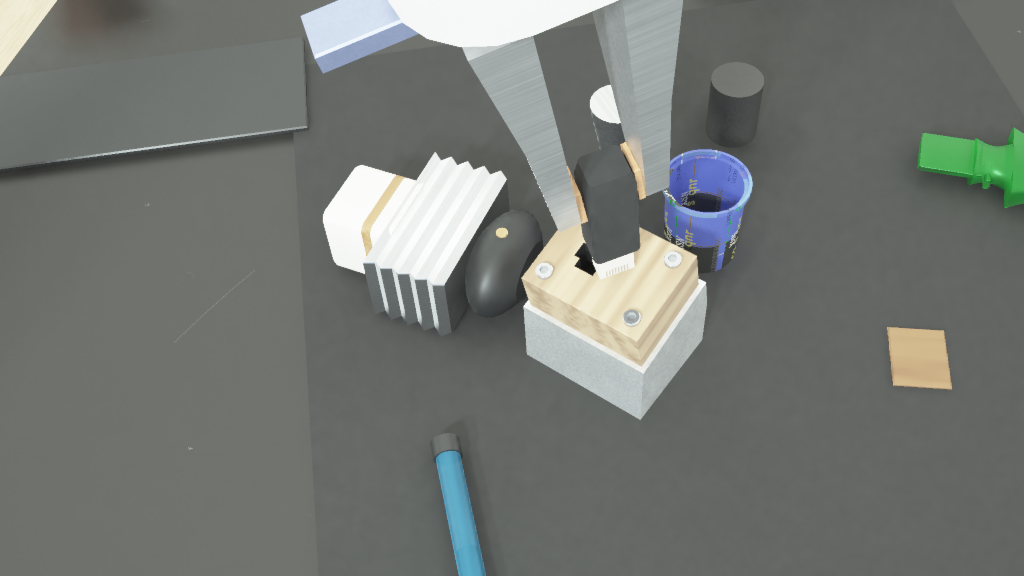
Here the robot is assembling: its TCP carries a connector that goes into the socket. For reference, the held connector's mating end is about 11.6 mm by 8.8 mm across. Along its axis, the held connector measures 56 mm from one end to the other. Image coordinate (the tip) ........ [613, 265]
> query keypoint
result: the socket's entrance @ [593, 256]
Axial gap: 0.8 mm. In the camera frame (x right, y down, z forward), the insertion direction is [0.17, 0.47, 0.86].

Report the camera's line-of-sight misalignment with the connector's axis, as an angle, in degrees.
30°

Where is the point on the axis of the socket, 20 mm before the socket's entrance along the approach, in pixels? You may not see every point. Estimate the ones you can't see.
[586, 224]

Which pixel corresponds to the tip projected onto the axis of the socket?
[593, 255]

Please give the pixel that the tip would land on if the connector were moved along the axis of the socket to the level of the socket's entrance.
[613, 266]

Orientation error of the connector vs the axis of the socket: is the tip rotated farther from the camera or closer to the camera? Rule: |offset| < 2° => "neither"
neither

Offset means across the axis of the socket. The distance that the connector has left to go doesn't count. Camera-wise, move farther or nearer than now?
Farther

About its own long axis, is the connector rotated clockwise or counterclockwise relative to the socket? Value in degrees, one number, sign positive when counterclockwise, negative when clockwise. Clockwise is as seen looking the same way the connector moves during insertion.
-35

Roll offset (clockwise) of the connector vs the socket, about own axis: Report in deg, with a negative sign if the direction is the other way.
35

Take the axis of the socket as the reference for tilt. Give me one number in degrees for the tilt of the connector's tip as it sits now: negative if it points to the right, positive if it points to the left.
+3°

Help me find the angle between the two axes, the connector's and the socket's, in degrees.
3°
